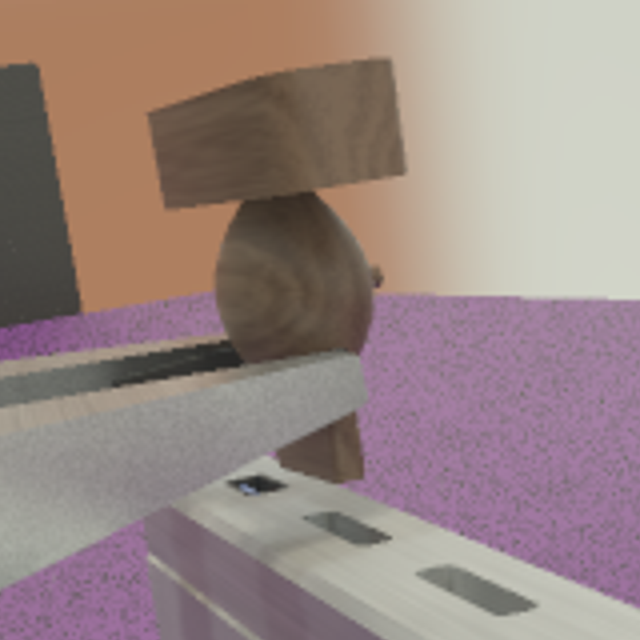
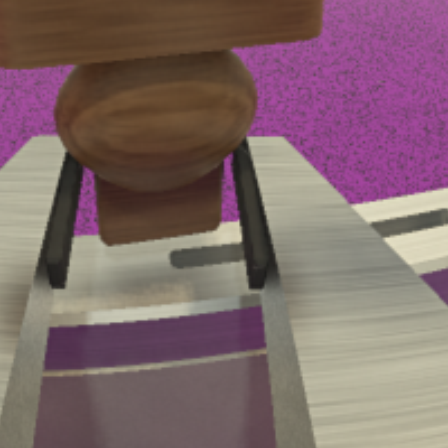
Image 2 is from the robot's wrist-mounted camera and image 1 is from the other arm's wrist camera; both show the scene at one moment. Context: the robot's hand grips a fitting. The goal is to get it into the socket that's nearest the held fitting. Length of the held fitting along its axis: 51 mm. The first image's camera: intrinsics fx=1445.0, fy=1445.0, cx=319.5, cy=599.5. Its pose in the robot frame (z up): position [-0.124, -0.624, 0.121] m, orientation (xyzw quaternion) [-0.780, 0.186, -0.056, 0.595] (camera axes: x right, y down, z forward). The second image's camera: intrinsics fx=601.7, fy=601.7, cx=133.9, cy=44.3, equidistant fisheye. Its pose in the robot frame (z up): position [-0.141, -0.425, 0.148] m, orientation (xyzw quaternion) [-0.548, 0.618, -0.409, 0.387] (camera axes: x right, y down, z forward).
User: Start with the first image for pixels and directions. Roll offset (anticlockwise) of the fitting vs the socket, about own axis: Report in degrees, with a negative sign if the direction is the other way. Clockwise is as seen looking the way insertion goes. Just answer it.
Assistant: +4

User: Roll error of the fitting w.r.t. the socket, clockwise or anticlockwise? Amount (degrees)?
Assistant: Anticlockwise, 4 deg

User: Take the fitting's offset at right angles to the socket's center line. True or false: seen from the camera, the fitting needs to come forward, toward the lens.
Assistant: True

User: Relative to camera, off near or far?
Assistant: Far

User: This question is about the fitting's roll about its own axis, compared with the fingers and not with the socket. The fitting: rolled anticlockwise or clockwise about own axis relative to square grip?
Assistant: Anticlockwise

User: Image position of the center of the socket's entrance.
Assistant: (345, 527)

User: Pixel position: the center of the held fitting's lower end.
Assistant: (320, 472)

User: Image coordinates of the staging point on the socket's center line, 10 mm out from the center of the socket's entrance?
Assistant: (335, 454)

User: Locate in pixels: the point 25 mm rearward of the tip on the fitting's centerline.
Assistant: (292, 292)

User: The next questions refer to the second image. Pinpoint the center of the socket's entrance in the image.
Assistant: (229, 253)

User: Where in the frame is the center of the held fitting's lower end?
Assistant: (160, 231)

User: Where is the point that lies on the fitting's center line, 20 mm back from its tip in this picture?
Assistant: (158, 135)

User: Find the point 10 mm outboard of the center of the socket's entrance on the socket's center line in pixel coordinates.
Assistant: (233, 210)

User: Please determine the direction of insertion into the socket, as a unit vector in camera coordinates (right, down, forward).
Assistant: [0.03, 0.93, 0.37]

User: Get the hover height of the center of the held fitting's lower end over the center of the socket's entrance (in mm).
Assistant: 5.3 mm

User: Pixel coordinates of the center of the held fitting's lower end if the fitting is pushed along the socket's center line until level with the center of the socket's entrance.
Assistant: (160, 253)

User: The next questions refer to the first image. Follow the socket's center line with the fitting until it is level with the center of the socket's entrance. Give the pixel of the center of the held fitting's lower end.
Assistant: (326, 508)
